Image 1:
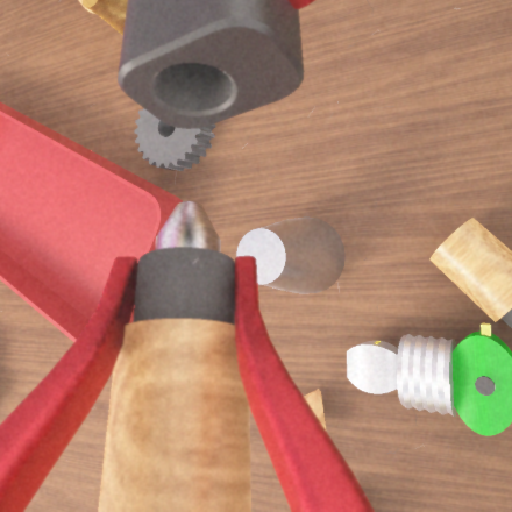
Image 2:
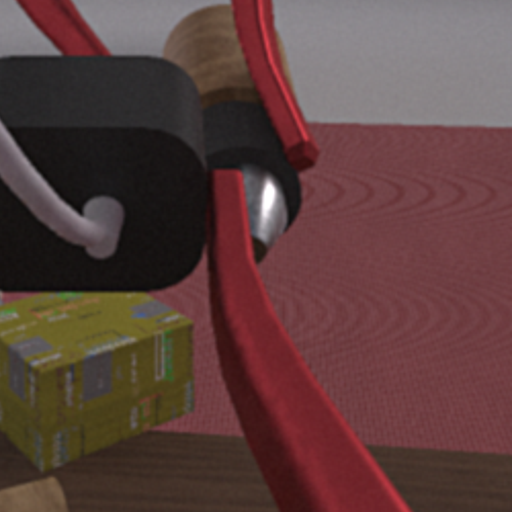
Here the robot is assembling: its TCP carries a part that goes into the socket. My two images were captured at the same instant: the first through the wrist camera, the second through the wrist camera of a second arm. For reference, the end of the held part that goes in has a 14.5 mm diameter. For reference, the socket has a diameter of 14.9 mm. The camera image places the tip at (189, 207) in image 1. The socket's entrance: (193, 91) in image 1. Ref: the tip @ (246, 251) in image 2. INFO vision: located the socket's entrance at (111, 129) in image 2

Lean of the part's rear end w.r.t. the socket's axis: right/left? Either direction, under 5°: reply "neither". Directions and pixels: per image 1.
neither
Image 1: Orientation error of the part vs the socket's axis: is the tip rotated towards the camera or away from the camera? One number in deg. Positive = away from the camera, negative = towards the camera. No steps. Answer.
0
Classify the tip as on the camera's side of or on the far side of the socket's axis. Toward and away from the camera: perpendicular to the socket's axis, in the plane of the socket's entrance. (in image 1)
far side
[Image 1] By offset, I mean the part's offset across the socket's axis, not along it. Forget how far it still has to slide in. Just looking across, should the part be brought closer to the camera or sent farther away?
closer
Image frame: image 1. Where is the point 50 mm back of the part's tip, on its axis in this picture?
(178, 451)
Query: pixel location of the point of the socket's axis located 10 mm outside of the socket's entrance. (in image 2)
(115, 94)
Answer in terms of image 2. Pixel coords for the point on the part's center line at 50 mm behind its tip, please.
(227, 93)
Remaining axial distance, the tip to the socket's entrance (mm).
8 mm
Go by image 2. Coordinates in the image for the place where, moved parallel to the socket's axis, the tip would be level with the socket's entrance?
(251, 286)
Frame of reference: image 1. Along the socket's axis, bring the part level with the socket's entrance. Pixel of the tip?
(191, 176)
